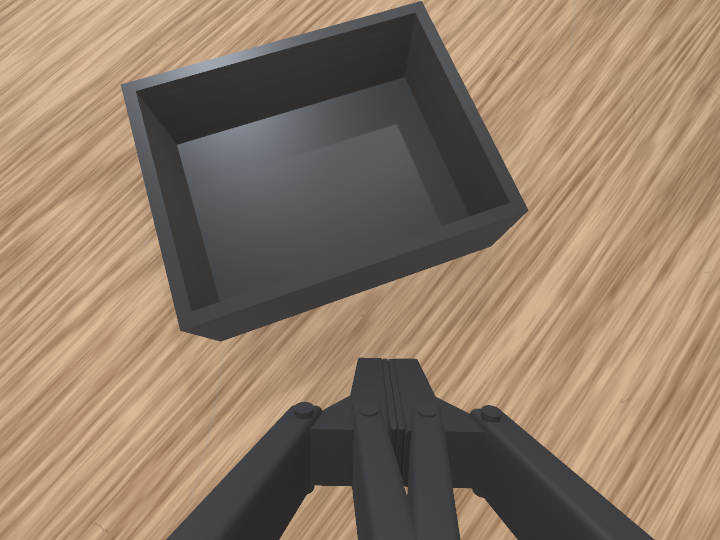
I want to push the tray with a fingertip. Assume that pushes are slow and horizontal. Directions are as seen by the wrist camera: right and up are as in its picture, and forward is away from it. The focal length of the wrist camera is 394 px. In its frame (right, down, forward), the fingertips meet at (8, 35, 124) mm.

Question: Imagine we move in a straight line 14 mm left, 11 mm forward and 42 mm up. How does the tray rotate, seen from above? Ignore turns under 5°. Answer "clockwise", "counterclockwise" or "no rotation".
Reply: no rotation
